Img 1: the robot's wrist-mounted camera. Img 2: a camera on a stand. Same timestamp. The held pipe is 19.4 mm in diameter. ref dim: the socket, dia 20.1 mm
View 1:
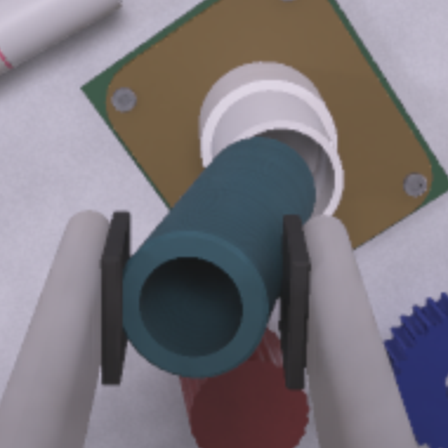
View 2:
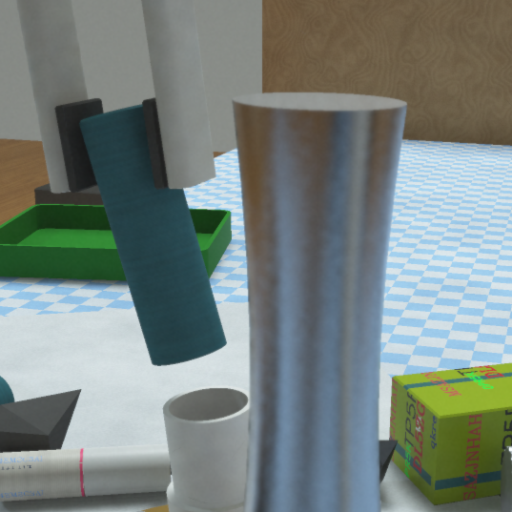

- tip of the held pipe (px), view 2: (189, 352)
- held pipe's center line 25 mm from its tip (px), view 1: (235, 231)
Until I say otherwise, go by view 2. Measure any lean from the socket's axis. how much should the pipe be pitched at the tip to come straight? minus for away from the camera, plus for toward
-9°
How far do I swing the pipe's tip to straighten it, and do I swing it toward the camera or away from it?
9°, away from the camera
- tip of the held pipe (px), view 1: (259, 193)
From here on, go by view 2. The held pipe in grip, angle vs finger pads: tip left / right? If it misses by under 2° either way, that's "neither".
right
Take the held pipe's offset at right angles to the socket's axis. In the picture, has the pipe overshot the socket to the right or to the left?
It has overshot to the left.
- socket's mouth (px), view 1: (279, 182)
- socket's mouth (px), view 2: (208, 403)
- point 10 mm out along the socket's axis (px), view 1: (284, 199)
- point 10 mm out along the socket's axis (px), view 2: (204, 367)
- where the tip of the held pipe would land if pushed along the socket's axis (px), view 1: (253, 171)
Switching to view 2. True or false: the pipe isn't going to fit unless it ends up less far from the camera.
True
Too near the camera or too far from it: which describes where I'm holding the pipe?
Too far from it.
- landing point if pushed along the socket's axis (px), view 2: (195, 399)
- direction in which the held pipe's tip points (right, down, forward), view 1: [0.18, -0.27, 0.95]
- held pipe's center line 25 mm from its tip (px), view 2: (161, 256)
